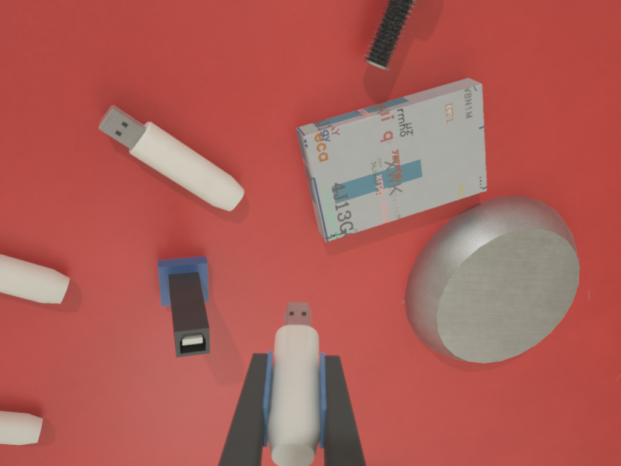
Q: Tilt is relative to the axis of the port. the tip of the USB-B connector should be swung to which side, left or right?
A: left

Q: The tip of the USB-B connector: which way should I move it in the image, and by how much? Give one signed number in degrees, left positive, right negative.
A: 15°

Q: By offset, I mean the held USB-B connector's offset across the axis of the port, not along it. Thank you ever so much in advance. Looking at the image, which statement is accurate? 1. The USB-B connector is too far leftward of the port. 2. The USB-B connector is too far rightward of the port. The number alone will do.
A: 2

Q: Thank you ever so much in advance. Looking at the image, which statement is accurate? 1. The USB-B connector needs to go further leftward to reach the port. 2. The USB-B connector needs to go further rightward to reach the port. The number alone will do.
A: 1

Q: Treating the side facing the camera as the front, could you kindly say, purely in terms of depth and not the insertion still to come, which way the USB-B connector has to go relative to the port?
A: Toward the back
